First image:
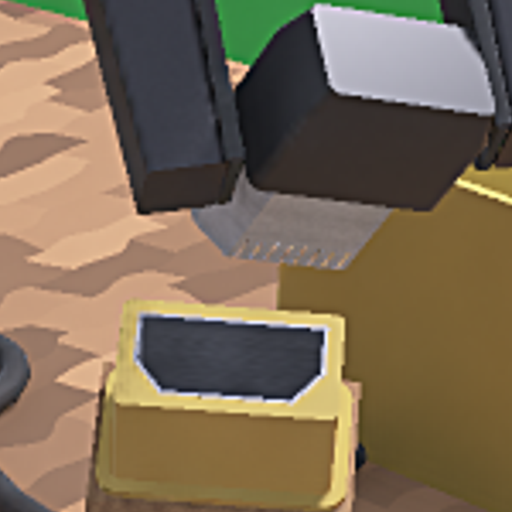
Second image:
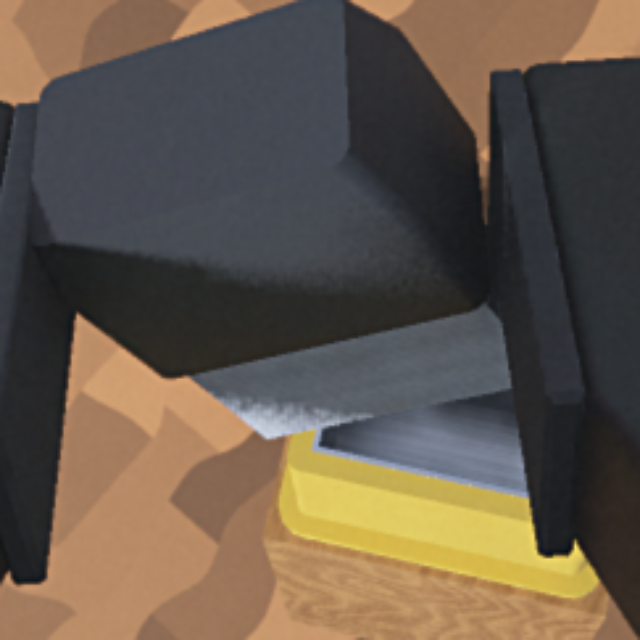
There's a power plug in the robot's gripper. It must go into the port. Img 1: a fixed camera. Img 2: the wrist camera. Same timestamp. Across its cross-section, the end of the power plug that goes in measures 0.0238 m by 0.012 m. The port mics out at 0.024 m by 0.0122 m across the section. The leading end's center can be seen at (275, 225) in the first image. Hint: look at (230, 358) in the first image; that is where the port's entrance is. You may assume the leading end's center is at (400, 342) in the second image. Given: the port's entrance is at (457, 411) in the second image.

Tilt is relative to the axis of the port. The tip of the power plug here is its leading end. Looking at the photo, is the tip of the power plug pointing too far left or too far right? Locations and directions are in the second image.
It's pointing too far right.
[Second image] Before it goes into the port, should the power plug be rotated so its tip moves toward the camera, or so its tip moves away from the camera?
It should be rotated so its tip moves away from the camera.
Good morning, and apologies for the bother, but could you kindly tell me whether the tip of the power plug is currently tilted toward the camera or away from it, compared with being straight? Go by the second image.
Toward
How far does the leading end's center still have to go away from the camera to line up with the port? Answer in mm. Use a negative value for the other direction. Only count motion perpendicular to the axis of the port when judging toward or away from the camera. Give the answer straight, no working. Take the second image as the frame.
+2
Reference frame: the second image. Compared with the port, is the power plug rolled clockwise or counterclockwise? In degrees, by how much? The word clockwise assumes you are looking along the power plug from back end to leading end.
Counterclockwise, 16 degrees
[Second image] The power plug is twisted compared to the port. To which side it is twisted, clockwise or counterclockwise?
Counterclockwise
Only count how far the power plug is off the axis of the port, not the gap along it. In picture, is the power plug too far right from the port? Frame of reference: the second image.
No
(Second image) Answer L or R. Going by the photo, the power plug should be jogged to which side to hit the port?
R
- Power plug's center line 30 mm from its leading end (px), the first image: (384, 86)
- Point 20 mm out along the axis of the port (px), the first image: (235, 262)
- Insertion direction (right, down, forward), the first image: [-0.13, 0.61, 0.78]
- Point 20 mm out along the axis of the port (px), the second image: (464, 337)
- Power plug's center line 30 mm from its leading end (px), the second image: (223, 160)
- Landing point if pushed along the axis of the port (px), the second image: (401, 431)
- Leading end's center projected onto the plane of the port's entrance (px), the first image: (267, 343)
